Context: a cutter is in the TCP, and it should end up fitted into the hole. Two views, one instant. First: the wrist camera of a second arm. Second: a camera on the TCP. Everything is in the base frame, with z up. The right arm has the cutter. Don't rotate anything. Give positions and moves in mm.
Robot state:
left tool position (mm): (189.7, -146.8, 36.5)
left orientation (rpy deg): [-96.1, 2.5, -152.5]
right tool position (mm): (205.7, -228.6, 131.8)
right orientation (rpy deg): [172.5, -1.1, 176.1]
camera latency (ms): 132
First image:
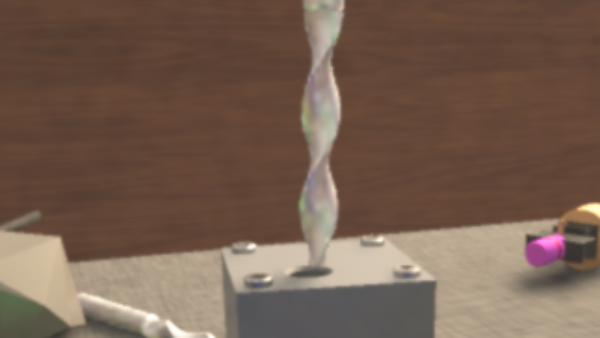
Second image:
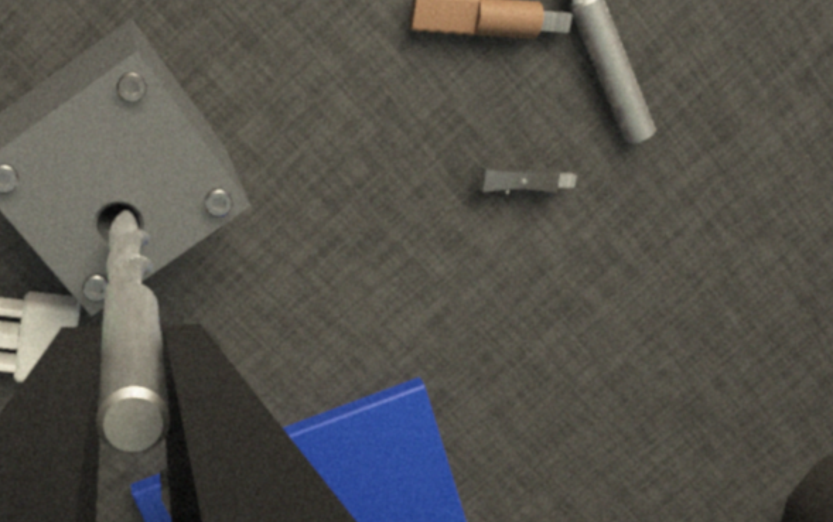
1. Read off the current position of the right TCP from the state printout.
(205.7, -228.6, 131.8)
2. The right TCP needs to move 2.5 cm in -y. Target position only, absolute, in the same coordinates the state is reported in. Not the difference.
(205.7, -253.6, 131.8)
